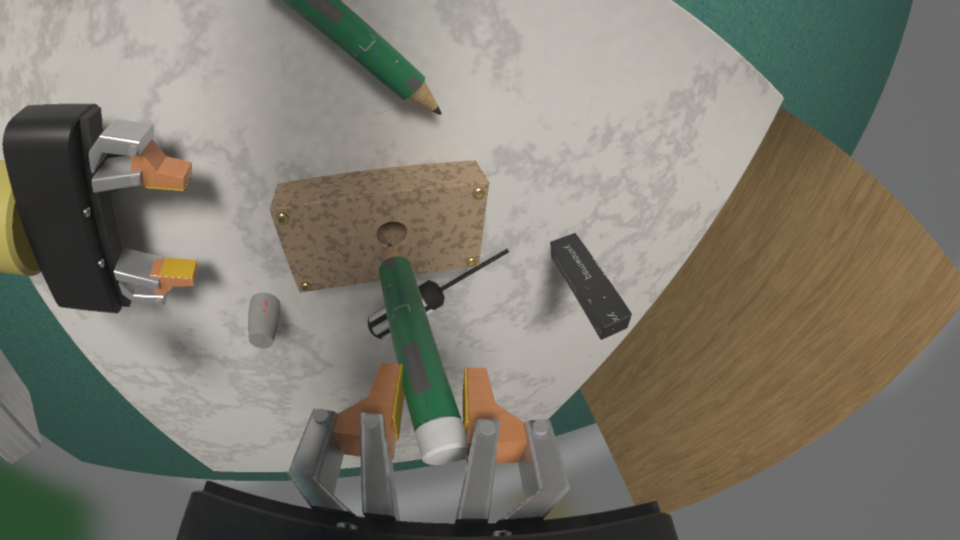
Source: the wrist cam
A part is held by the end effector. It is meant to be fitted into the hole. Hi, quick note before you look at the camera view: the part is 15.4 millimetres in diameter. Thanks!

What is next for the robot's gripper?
Tilt the part's back end 5° away from the viewer, pivoting on its leading end. Shift the part 2.1 mm to the right and 4.8 mm away from the viewer. Then slide it straight in.
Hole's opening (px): (392, 234)
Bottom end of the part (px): (389, 244)
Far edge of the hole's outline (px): (394, 246)
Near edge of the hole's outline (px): (390, 222)
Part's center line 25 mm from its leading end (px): (397, 277)
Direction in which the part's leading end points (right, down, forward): [-0.33, -0.63, 0.70]
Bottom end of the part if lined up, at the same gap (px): (395, 250)
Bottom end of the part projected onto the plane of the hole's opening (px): (387, 228)
